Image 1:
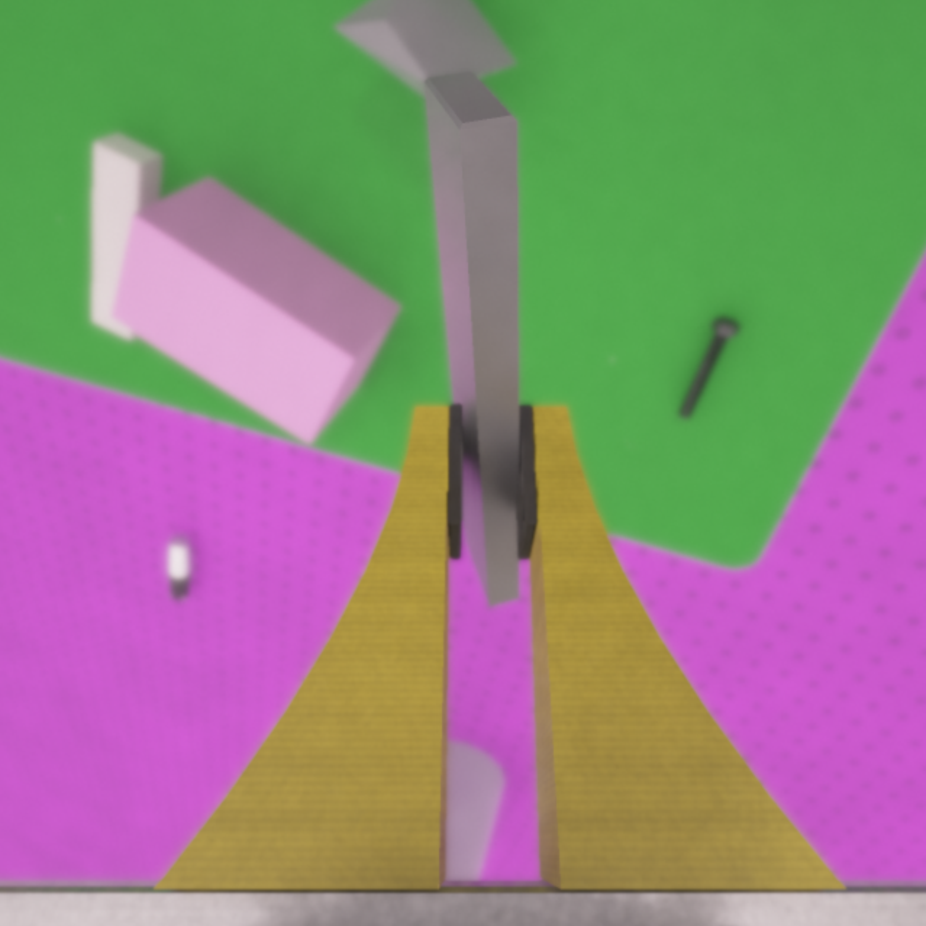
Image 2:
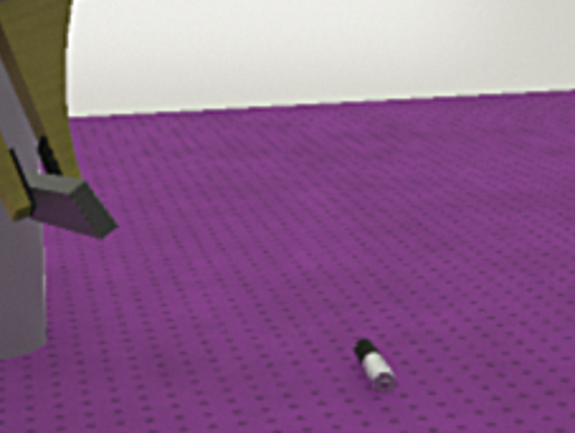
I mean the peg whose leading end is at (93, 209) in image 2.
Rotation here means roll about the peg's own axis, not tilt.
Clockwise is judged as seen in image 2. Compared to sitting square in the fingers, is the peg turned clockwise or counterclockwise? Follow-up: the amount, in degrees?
16° counterclockwise
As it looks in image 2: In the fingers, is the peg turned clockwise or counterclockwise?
Counterclockwise
